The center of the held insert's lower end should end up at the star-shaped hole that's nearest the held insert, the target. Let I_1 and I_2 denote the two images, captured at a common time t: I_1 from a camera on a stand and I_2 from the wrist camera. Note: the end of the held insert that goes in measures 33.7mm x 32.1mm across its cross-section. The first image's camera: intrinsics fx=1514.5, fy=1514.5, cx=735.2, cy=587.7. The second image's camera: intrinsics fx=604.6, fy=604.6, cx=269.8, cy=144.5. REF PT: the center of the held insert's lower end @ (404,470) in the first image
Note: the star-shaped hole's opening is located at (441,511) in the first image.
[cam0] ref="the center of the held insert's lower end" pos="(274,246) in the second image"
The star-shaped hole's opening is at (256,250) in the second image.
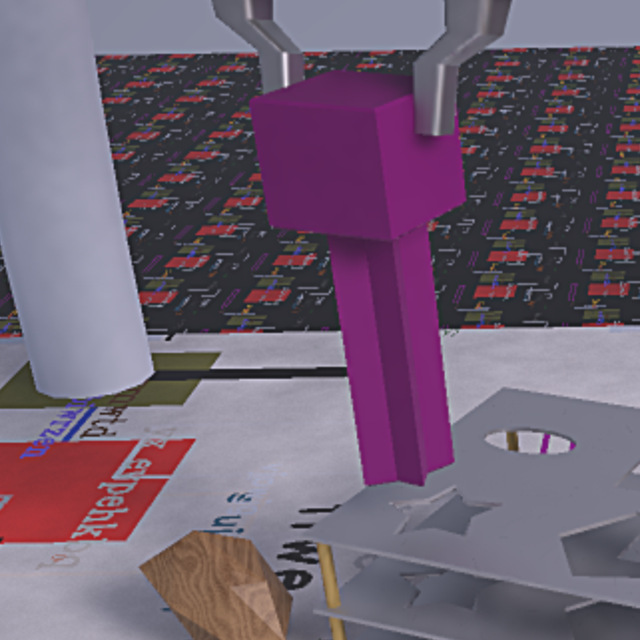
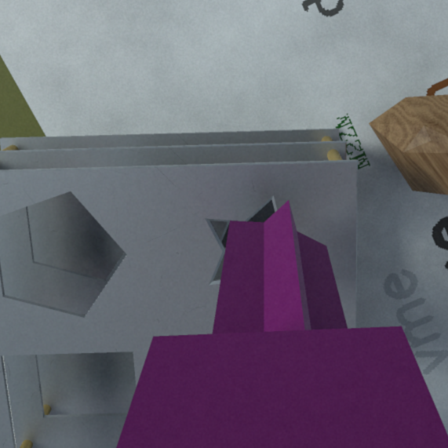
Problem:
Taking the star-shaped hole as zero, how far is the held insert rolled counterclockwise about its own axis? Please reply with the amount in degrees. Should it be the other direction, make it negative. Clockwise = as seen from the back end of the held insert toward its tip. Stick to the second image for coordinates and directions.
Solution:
1
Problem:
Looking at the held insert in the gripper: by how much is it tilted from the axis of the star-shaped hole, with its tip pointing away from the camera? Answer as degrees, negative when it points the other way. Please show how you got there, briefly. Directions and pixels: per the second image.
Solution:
If it were straight, the held insert would be seen about 23° from end-on
It's seen about 23° from end-on
Its back end leans 23 - 23 = 0°
Final answer: 0
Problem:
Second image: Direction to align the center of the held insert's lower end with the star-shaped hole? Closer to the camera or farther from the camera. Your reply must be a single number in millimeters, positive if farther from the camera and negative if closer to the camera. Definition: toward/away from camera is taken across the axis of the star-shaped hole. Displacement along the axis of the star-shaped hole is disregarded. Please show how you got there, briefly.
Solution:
The second image: tip at (274,246), star-shaped hole at (256,250)
The first image: tip at (404,470), star-shaped hole at (441,511)
Let g be the gap along the axis, d the offset away from the second image's camera, and s the offset to the right in the second image
s ≈ 6.4 mm
In the second image it looks -1.5 mm out along the axis: 0.4 g + 0.92 d - 0.03 s = -1.5
In the first image it looks 15.8 mm out along the axis: 0.89 g + 0.36 d + 0.26 s = 15.8
Solving: g = 20.0 mm, d = -10.1 mm
Final answer: 10.1
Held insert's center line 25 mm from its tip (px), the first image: (395,405)
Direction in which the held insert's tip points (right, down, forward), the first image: [0.01, 0.86, 0.51]
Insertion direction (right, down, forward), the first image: [0.01, 0.86, 0.50]
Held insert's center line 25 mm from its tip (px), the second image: (275,279)
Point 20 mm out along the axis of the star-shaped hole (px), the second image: (255,274)
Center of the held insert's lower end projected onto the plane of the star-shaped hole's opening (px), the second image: (273,225)
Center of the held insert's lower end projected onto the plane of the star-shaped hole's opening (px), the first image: (411,520)
